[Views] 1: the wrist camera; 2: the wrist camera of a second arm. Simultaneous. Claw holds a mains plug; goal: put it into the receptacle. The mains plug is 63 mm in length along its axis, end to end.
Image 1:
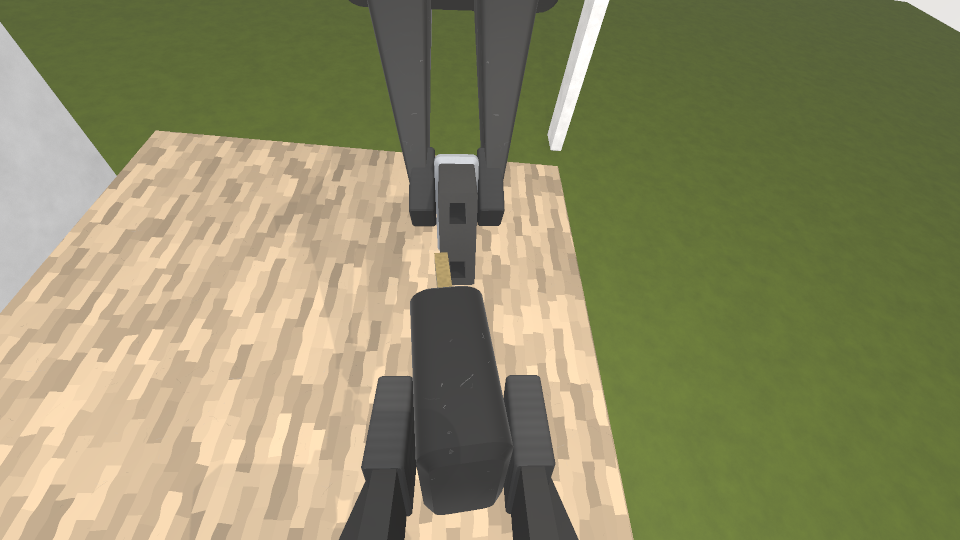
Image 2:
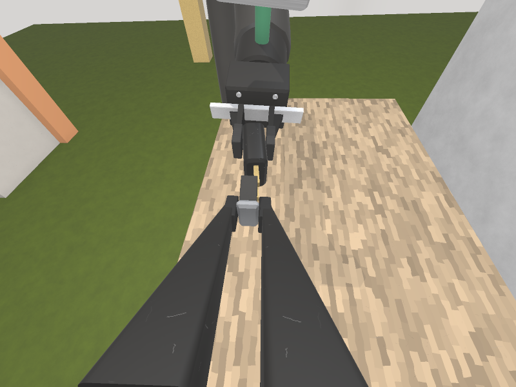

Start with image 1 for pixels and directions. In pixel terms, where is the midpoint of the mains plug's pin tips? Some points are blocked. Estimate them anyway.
(441, 283)
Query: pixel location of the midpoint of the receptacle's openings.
(457, 243)
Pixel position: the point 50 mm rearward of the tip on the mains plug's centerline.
(459, 433)
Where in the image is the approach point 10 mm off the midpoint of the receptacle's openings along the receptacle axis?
(458, 263)
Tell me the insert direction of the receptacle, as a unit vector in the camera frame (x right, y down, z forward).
[-0.06, -0.65, 0.75]
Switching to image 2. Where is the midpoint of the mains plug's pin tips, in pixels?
(256, 192)
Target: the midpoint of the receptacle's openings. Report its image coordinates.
(249, 188)
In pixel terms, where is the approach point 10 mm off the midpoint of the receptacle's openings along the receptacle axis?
(250, 176)
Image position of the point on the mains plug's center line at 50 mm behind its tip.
(253, 147)
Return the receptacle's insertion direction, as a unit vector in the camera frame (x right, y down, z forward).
[-0.03, 0.89, -0.45]
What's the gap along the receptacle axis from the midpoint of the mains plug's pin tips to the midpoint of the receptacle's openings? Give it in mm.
3 mm
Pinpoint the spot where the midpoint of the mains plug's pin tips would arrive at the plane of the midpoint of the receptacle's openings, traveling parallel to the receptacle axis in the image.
(256, 196)
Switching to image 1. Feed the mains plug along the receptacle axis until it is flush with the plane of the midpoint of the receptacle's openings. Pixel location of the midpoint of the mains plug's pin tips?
(441, 276)
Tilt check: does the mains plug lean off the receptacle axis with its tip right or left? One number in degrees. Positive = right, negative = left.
-5
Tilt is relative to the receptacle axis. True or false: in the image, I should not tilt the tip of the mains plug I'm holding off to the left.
True
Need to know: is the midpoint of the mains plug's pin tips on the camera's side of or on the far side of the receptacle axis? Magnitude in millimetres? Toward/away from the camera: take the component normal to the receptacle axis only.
far side, 14 mm
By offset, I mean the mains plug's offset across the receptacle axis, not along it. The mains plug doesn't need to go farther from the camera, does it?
No, it doesn't.
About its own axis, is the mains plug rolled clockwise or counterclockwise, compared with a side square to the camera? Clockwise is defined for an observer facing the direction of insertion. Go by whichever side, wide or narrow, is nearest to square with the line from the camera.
clockwise
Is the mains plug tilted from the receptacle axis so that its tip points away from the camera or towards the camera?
towards
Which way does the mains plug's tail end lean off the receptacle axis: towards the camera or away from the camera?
away
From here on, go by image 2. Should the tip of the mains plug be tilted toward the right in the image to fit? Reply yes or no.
no
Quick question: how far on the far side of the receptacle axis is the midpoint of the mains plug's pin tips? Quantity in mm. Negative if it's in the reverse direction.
14
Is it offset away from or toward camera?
Away
